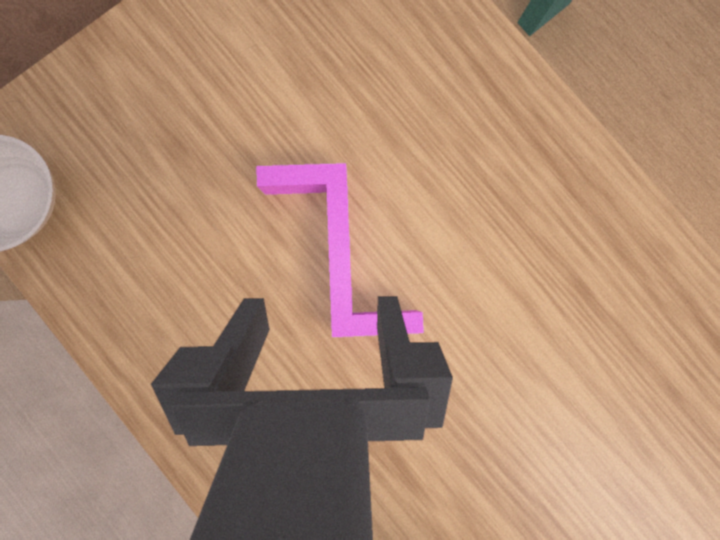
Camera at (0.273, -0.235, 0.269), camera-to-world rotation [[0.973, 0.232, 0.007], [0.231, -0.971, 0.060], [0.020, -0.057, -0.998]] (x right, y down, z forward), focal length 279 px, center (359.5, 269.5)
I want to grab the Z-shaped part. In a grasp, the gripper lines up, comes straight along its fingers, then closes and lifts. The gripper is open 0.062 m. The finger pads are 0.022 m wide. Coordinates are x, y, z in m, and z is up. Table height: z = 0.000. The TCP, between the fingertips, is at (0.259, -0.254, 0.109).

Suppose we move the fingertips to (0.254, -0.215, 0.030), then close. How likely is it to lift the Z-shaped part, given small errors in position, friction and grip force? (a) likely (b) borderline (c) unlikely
c
